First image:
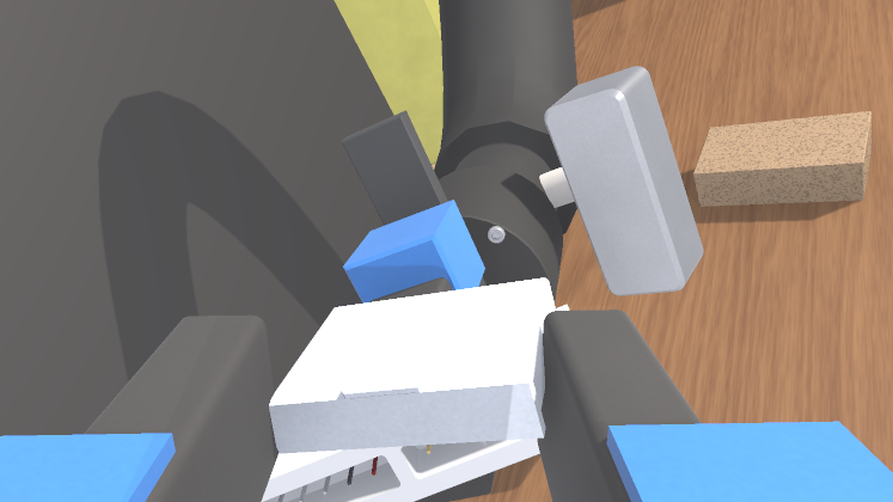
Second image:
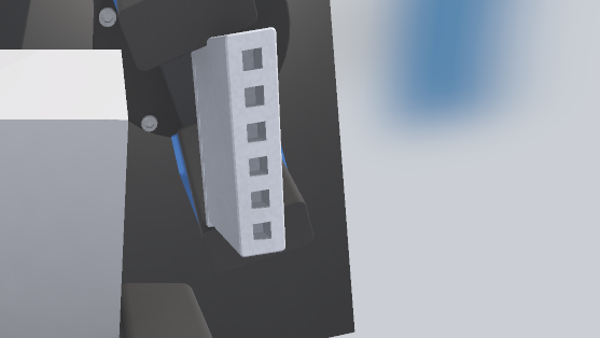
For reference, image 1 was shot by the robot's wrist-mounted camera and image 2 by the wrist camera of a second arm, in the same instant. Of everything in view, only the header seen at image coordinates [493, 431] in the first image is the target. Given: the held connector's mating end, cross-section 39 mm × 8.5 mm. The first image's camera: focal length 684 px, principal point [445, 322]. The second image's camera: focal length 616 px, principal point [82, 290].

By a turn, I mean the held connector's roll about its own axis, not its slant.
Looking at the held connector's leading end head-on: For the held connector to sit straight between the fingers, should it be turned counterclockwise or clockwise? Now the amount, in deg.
counterclockwise, 16 degrees
